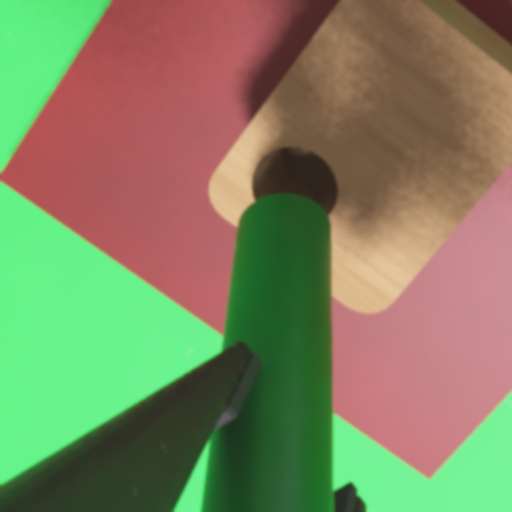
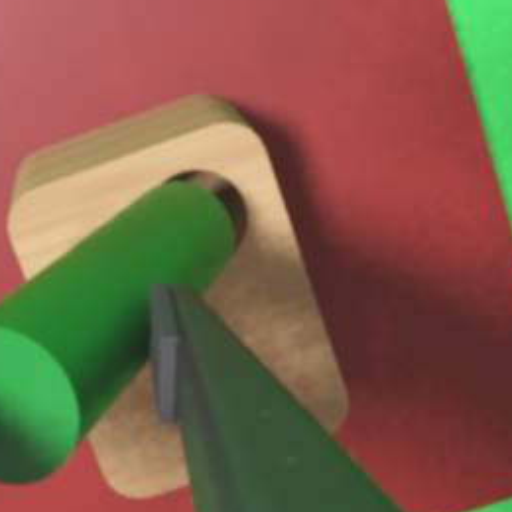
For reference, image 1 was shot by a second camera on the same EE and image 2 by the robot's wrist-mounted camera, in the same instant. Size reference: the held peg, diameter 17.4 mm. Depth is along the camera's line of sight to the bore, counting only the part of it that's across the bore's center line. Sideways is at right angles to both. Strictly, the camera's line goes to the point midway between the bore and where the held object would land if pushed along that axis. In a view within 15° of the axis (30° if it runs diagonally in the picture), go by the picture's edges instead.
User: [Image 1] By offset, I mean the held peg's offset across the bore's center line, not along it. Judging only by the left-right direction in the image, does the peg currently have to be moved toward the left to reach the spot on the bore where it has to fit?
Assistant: Yes

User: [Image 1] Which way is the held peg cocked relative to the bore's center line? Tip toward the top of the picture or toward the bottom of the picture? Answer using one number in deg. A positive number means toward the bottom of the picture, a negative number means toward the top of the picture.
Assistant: -19

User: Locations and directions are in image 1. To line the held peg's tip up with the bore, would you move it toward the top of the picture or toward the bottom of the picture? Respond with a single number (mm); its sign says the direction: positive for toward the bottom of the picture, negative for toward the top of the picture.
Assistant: -3.9

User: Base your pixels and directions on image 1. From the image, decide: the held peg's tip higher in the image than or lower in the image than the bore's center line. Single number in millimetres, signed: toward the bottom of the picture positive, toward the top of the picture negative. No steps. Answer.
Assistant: +3.9
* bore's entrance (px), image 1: (294, 188)
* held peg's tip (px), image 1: (284, 229)
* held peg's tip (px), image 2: (179, 235)
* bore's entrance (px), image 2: (196, 220)
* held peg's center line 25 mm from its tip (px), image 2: (128, 284)
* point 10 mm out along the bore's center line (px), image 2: (203, 237)
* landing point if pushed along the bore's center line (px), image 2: (172, 214)
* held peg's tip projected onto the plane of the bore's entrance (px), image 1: (301, 207)
